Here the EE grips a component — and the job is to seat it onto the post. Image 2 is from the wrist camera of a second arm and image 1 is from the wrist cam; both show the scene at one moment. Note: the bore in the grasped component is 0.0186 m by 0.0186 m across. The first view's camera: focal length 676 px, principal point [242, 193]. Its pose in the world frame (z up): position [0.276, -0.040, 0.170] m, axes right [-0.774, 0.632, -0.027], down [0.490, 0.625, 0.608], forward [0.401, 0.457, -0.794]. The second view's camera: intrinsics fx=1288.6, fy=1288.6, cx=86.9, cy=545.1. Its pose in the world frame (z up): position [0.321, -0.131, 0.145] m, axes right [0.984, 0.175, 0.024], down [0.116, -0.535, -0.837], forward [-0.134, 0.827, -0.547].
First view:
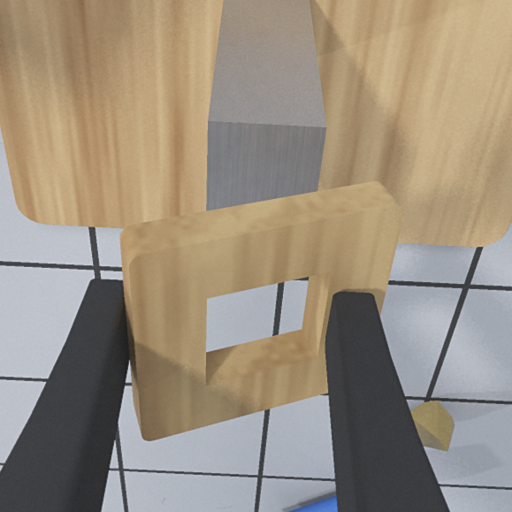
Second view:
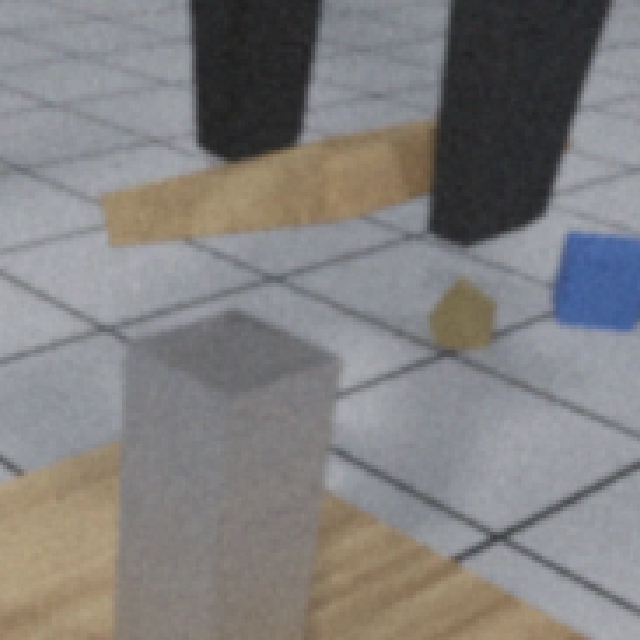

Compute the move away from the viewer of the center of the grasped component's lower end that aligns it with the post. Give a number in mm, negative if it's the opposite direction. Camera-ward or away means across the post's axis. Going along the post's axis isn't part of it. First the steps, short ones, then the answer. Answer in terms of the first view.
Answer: The first view: leading end at [252, 301], post at [263, 172]
The second view: leading end at [332, 201], post at [233, 349]
Let g be the gap along the axis, d the offset away from the first view's camera, and s the offset to the right in the first view
s ≈ -1.5 mm
In the first view it looks 19.8 mm out along the axis: 0.58 g + 0.81 d + 0.01 s = 19.8
In the second view it looks 18.0 mm out along the axis: 0.91 g + 0.31 d + 0.27 s = 18.0
Solving: g = 15.7 mm, d = 13.2 mm
Final answer: -13.2

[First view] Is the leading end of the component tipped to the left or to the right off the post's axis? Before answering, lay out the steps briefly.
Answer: Leading end at [252, 301]
10 mm back along its center line: [275, 349]
If it were straight, that would be at [251, 352]
The difference has a component of 24.9 px to the right
At about 7.0 px/mm, that's 24.9 / 7.0 = 3.6 mm
Its tail end leans asin(3.6 / 10) = 21° that way, so its leading end points to the left
Final answer: left

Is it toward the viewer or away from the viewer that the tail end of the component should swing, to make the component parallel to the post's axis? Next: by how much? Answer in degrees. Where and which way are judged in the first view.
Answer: 0°

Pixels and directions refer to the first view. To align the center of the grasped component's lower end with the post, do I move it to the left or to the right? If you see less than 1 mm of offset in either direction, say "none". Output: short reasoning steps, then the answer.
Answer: Leading end at [252, 301], post at [263, 172]
Gap along the axis ≈ 15.7 mm
Pushed straight on, it lands at [253, 234]
Its miss has a component of 9.0 px to the left
Scale that way ≈ 6.0 px/mm
Offset = 9.0 / 6.0 = 1.5 mm
Final answer: right
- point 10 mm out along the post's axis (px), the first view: [263, 211]
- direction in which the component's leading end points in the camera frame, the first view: [-0.33, -0.57, 0.75]
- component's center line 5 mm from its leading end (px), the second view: [325, 157]
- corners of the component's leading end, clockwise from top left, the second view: [103, 249], [325, 186], [579, 149], [342, 222]
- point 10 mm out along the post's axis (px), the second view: [241, 269]
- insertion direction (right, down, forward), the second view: [-0.02, 0.84, 0.55]
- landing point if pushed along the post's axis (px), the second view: [316, 326]

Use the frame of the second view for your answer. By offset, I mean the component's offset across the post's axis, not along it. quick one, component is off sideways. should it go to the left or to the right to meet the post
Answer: to the left

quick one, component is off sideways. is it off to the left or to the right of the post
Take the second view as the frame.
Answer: to the right
